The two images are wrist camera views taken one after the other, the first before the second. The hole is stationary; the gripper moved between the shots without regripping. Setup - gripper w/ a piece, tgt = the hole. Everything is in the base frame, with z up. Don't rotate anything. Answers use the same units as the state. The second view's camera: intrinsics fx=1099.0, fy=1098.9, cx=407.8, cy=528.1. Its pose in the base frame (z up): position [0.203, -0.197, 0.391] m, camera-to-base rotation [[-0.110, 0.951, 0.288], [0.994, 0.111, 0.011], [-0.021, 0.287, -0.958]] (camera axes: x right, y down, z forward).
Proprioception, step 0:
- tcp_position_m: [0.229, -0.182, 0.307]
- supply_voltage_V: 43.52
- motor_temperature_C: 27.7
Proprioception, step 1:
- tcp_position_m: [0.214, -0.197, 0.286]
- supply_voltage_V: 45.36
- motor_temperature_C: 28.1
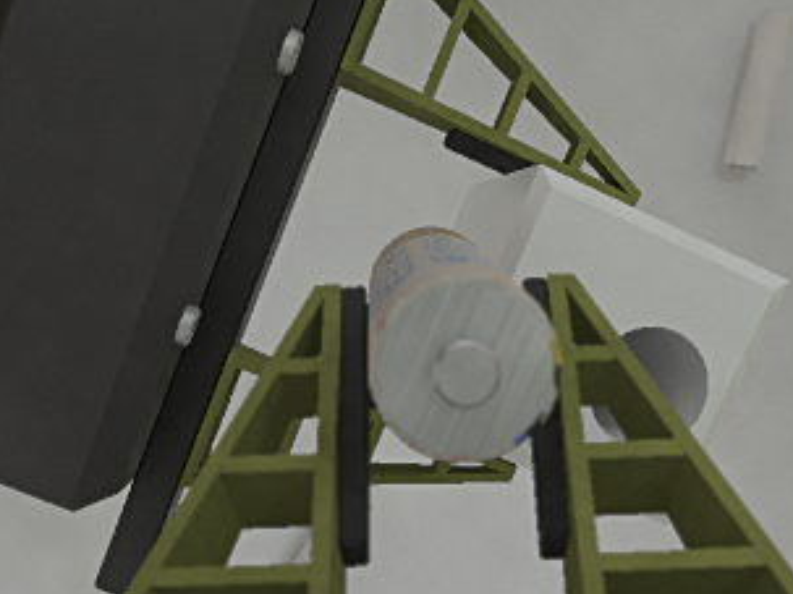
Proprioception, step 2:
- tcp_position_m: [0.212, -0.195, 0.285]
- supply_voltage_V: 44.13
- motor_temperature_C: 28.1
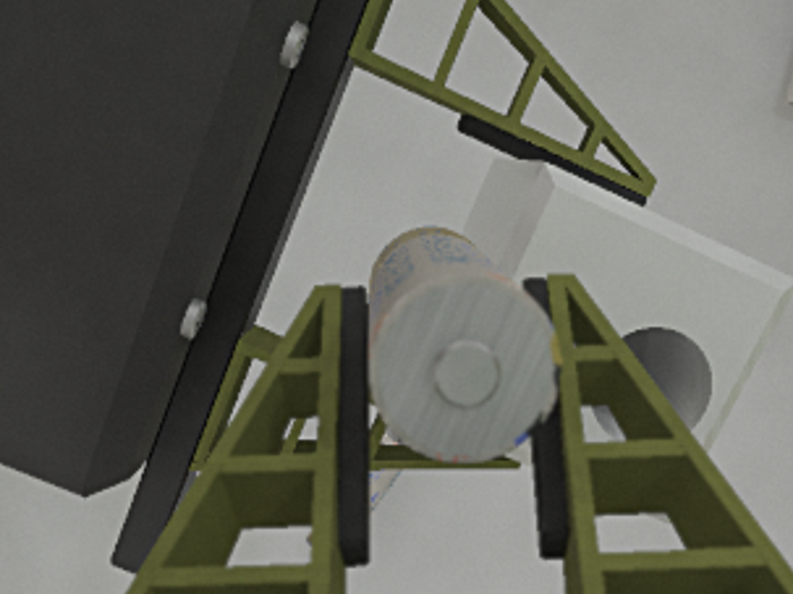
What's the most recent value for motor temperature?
28.1 C
